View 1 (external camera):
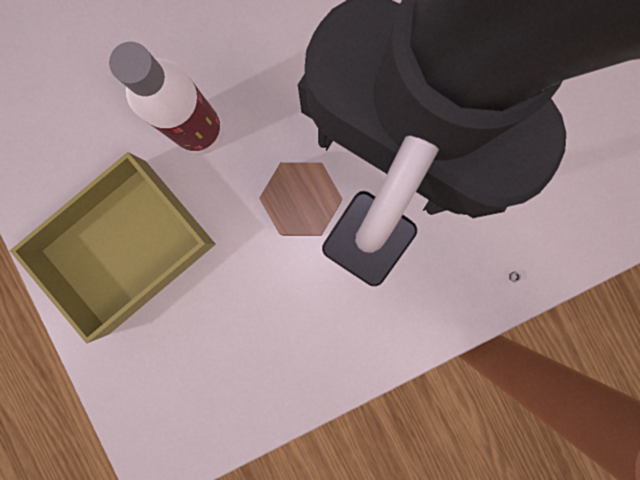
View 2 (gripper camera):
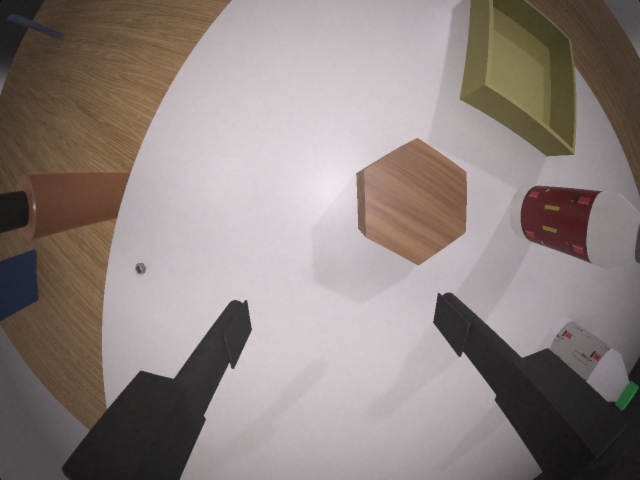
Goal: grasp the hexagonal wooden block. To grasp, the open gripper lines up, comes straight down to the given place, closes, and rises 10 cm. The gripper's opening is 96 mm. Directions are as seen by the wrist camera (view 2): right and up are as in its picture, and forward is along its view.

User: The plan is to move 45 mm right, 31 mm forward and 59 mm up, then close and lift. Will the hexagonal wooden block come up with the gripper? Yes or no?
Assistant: Yes

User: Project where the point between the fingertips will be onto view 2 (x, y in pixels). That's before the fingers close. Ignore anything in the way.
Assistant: (410, 204)

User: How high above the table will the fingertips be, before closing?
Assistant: 25 mm

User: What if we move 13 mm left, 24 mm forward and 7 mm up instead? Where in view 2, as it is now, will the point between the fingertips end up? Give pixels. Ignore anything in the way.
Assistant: (319, 291)

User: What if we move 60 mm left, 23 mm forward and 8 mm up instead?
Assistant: (240, 288)
